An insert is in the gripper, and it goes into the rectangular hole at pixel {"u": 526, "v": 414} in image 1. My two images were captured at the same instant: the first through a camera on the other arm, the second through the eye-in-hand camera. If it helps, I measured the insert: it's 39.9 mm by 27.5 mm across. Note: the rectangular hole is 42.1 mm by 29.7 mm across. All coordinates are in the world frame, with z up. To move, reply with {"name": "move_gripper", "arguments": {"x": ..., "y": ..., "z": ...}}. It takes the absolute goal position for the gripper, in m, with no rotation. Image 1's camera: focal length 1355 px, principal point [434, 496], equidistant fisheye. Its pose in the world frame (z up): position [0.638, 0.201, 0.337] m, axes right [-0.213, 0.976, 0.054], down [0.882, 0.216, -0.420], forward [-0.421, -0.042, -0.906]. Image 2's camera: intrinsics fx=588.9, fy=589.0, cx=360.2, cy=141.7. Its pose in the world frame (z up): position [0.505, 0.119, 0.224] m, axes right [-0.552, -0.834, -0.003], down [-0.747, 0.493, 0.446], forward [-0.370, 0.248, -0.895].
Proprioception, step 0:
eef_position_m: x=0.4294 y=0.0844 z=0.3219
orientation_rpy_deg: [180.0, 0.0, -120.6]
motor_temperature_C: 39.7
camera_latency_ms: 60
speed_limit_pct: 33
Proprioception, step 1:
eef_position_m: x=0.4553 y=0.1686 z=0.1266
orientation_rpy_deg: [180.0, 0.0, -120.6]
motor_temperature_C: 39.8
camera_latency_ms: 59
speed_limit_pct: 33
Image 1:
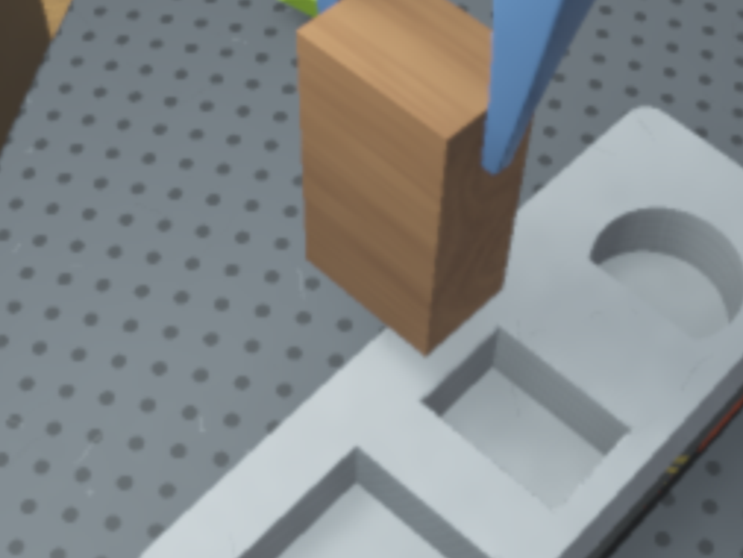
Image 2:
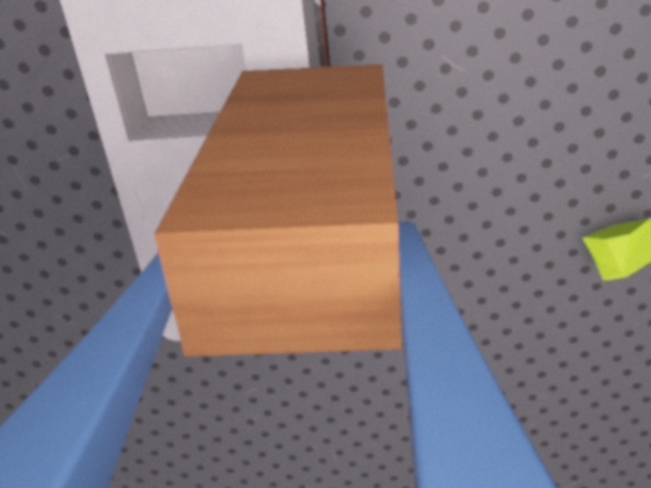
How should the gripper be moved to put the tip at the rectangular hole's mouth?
{"name": "move_gripper", "arguments": {"x": 0.4789, "y": 0.2046, "z": 0.1136}}
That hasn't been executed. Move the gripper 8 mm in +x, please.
{"name": "move_gripper", "arguments": {"x": 0.4633, "y": 0.1686, "z": 0.1266}}
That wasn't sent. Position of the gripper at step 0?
x=0.4294 y=0.0844 z=0.3219
